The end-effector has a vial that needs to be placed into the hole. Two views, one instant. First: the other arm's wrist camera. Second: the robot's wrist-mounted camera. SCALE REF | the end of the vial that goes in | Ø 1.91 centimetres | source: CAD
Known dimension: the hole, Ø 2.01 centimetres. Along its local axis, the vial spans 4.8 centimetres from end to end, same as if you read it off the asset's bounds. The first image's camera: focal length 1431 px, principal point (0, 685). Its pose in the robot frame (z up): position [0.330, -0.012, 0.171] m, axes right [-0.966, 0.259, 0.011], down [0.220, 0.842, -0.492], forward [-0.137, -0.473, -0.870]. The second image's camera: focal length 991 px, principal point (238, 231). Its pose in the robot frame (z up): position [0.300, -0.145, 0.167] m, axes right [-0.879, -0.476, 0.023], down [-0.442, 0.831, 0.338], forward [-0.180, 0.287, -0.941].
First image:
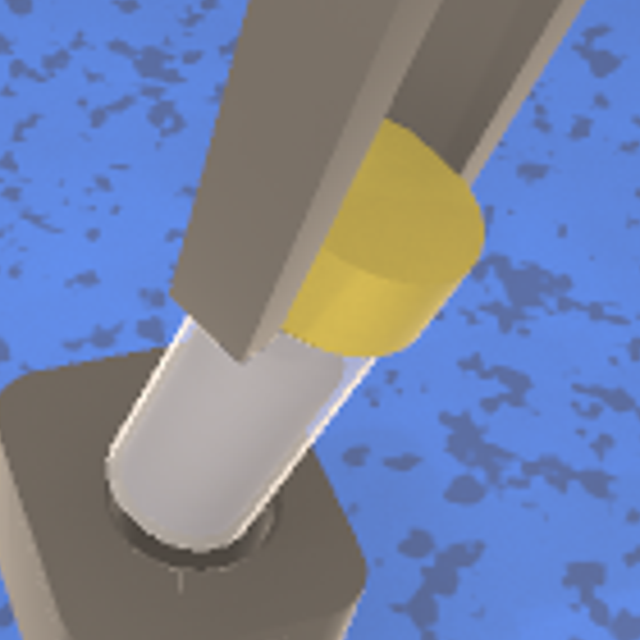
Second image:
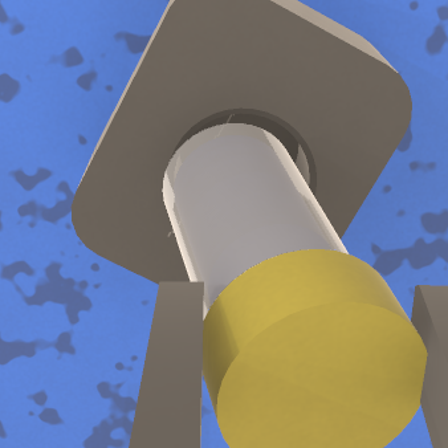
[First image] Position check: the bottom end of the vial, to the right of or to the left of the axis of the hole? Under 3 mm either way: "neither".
neither

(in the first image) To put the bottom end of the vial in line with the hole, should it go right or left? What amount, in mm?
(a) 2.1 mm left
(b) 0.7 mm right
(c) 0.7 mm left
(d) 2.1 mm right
d

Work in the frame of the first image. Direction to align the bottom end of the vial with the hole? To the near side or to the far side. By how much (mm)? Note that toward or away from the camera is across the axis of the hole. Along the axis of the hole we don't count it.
1.3 mm to the far side

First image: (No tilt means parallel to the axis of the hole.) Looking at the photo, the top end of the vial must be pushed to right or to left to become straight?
left

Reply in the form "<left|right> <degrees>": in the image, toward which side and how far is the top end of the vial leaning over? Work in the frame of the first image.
right 16
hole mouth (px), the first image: (193, 498)
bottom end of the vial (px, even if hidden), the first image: (177, 488)
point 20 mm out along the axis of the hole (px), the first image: (216, 390)
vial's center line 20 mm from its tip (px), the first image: (248, 383)
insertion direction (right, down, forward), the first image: [-0.01, 0.49, 0.87]
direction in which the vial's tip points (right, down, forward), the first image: [-0.29, 0.47, 0.83]
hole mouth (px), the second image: (242, 182)
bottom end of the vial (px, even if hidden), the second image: (227, 181)
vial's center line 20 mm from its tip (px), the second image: (260, 253)
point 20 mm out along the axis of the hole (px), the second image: (246, 227)
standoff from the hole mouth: 3.0 mm
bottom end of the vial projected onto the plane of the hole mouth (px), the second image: (227, 175)
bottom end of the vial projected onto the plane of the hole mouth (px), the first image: (174, 503)

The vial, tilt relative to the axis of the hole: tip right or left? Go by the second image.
left

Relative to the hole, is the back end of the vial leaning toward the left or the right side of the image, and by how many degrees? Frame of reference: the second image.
Toward the right side, 11 degrees
